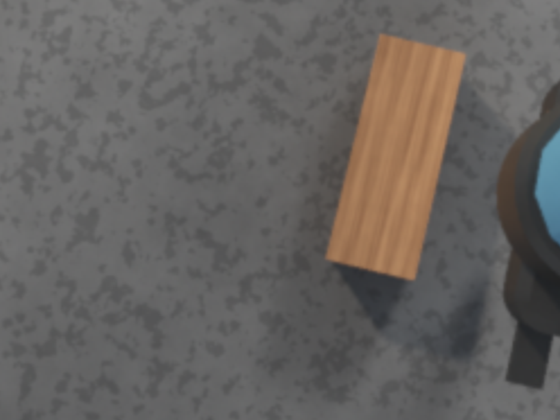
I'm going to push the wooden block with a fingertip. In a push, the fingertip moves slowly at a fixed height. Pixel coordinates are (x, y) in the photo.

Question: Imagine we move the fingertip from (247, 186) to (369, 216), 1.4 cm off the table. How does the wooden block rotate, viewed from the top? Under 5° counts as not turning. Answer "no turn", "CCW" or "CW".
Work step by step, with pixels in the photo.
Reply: In the photo, it goes mostly right.
The center of mass is at (395, 159).
The push's line passes below the center of mass.
Pushing right, below the center of mass, turns it counterclockwise.
Answer: CCW
